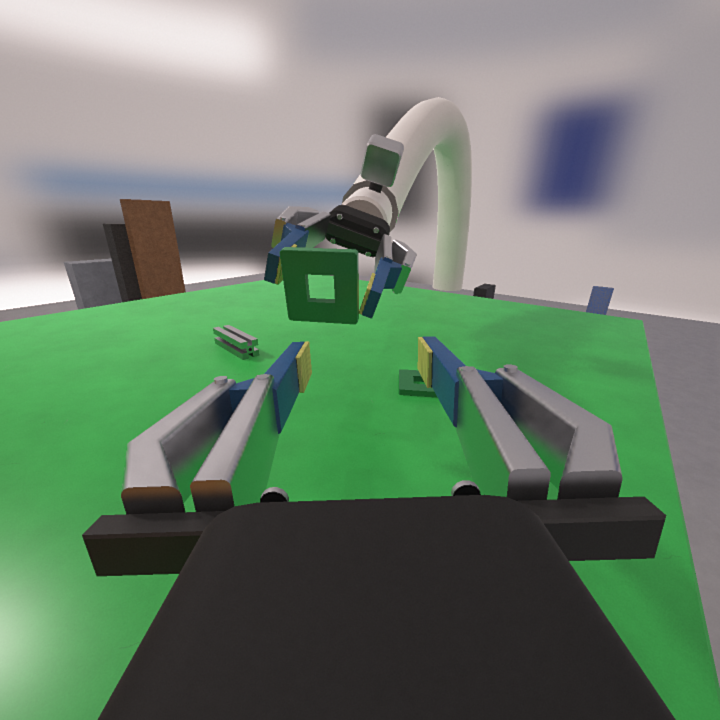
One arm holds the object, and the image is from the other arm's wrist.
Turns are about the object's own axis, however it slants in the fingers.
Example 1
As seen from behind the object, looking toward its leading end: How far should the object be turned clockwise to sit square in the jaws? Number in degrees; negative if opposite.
-18
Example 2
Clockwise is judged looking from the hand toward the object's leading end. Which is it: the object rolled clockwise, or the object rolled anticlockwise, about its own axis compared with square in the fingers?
Clockwise
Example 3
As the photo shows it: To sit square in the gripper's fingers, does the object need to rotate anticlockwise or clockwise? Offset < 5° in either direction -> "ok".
Clockwise
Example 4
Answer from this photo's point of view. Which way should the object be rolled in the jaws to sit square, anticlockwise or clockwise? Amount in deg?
18° clockwise
